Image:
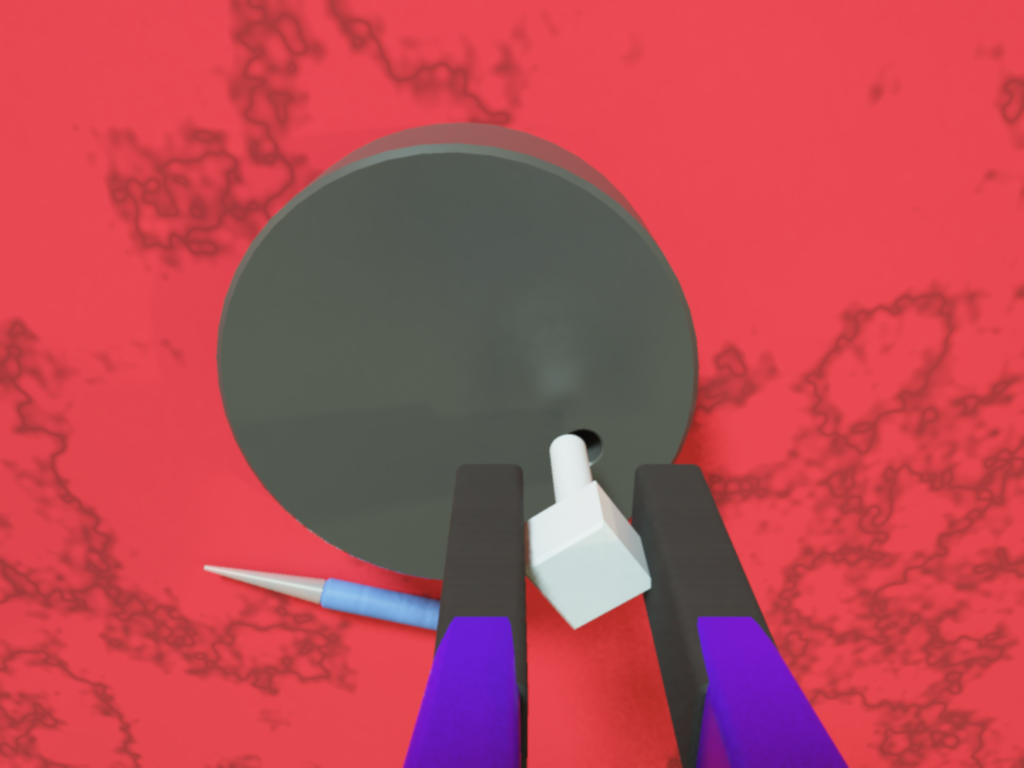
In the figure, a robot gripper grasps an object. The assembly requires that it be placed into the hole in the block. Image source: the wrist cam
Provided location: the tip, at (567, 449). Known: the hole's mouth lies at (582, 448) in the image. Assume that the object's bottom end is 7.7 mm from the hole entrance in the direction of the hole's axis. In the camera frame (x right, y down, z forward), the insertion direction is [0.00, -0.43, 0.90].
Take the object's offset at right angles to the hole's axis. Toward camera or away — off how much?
5 mm toward the camera.

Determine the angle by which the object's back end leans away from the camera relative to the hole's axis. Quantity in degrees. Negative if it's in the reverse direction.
1

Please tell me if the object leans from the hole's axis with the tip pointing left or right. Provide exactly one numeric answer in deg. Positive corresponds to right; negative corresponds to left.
-1

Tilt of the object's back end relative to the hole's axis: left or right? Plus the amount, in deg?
1 deg right

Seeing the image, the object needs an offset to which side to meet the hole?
The right
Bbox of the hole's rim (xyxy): [562, 430, 602, 465]
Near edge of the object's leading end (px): (565, 434)
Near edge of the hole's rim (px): (579, 430)
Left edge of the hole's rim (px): (562, 450)
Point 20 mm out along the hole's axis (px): (593, 517)
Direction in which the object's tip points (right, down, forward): [-0.02, -0.44, 0.90]
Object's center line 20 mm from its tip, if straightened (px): (577, 524)
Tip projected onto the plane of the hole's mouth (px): (564, 426)
